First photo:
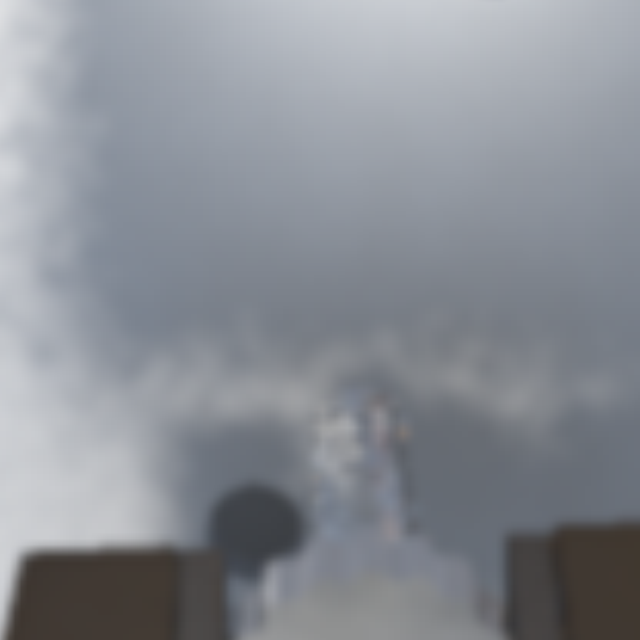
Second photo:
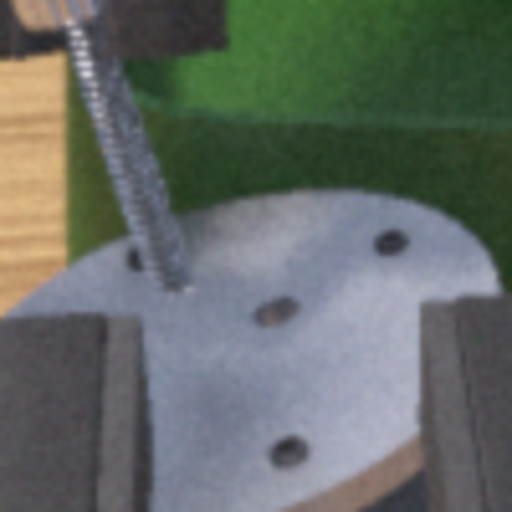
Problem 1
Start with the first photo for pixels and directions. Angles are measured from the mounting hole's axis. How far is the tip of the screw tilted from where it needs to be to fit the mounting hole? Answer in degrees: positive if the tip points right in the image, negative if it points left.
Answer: -2.0°
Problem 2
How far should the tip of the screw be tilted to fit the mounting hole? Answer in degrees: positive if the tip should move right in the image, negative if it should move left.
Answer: +2.0°
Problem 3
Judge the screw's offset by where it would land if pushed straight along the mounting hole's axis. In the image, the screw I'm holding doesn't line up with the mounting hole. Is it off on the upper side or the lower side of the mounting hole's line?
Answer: upper
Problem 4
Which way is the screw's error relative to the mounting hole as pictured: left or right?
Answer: Right
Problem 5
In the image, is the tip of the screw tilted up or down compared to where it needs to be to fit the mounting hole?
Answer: up
